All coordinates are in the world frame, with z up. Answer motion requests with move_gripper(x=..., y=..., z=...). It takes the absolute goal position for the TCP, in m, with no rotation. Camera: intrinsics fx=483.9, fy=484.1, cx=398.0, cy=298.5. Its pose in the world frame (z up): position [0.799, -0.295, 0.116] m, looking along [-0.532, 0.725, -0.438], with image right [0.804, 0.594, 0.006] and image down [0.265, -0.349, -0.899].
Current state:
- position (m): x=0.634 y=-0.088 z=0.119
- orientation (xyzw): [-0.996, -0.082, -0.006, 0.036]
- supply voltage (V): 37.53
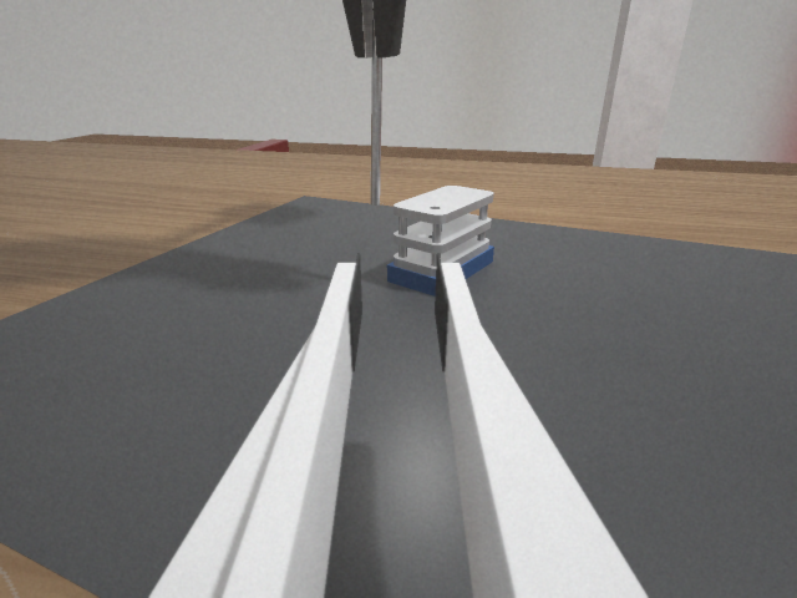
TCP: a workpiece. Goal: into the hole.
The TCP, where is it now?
x=0.634 y=-0.088 z=0.119
